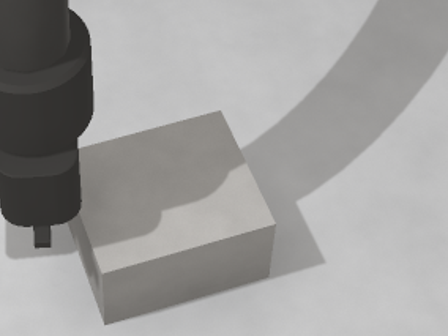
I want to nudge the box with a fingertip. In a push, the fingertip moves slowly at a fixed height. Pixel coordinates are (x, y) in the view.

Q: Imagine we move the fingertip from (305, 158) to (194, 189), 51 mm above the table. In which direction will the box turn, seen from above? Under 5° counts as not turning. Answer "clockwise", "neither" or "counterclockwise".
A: neither
